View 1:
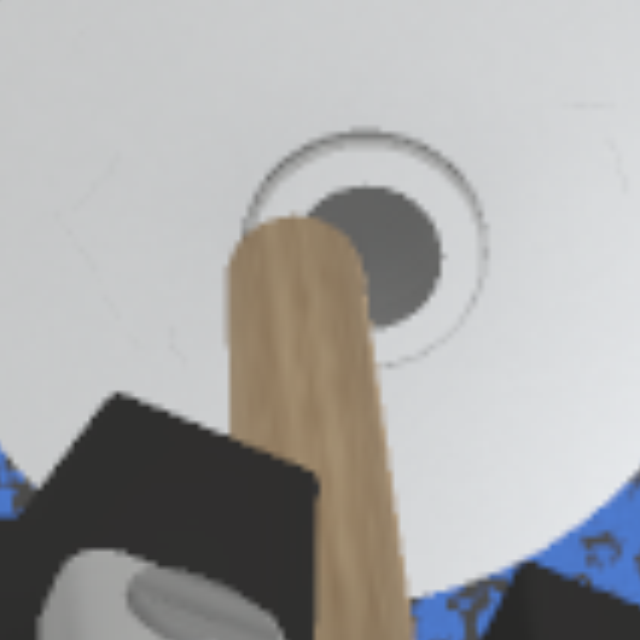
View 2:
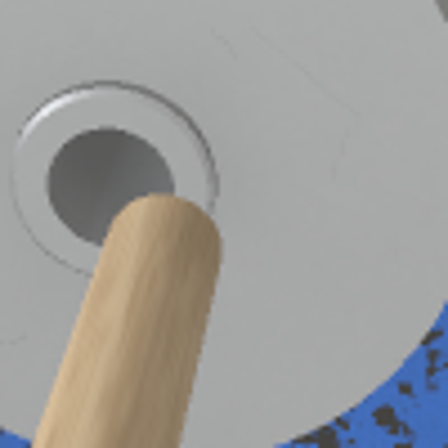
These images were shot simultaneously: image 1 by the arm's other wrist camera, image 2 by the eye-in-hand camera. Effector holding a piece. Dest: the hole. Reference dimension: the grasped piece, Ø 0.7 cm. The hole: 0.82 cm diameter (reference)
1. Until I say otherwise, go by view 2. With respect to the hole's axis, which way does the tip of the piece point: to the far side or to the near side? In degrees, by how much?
0°
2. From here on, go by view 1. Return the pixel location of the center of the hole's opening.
(366, 258)
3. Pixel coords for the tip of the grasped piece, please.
(294, 274)
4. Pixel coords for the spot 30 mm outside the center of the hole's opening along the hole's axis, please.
(400, 497)
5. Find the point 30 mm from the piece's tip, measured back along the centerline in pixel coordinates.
(315, 531)
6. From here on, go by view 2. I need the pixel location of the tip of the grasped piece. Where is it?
(166, 241)
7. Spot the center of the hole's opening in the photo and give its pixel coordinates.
(110, 189)
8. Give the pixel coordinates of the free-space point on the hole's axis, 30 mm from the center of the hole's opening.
(23, 424)
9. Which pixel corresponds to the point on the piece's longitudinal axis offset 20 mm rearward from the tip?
(119, 404)
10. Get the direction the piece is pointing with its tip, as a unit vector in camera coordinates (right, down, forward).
[0.08, -0.51, 0.86]
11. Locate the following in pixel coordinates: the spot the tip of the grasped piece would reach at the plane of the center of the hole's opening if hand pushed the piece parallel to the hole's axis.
(180, 193)
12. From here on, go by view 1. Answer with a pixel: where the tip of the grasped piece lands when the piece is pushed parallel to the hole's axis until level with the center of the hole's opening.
(290, 224)
